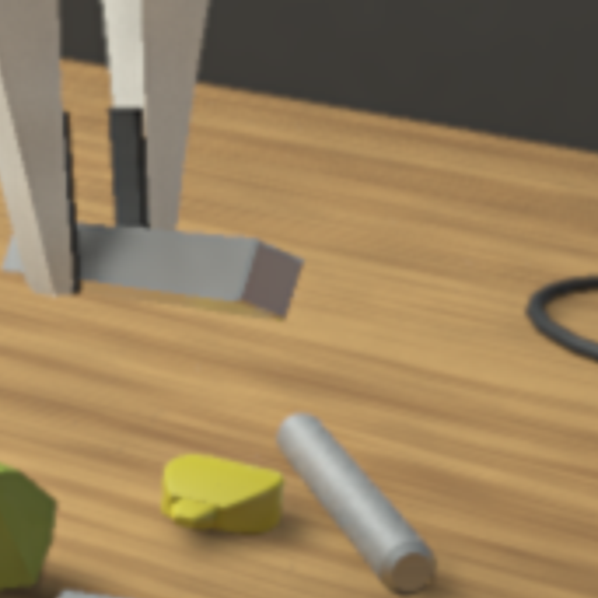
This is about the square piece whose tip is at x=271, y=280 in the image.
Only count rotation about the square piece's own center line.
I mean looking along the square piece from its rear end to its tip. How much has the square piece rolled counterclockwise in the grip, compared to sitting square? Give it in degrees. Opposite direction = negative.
25

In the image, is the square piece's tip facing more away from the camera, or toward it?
Toward
